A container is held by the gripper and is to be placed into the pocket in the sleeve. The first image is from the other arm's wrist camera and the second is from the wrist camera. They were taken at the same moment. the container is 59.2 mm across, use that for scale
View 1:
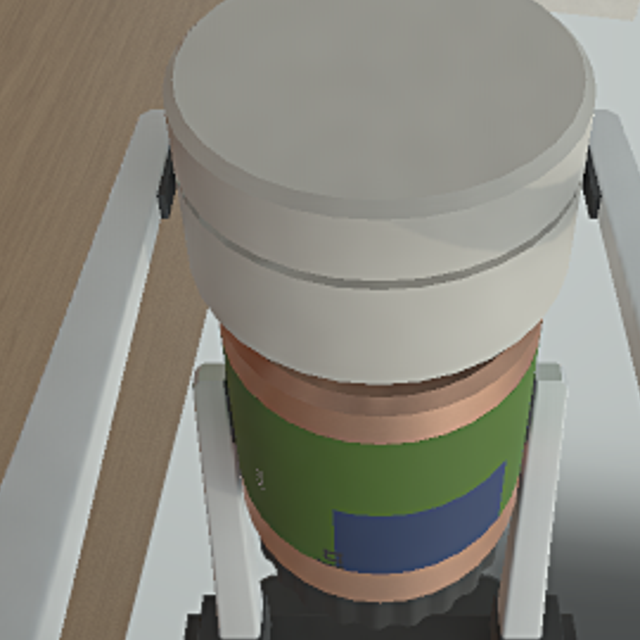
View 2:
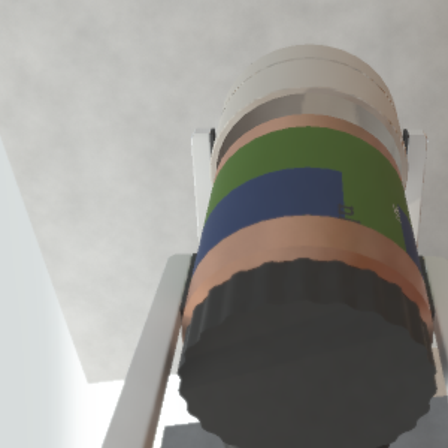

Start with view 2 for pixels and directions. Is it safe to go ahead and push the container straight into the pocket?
Yes. It's lined up and straight, so slide it straight in.
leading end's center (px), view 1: [380, 263]
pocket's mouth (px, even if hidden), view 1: [379, 223]
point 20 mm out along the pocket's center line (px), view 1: [379, 301]
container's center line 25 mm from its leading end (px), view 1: [380, 353]
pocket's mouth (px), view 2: [308, 178]
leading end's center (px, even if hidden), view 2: [307, 195]
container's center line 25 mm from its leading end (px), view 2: [307, 247]
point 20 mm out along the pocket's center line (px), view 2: [308, 215]
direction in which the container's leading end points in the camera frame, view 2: [0.02, -0.62, 0.78]
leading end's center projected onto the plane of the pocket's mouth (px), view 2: [307, 177]
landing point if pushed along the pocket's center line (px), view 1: [380, 221]
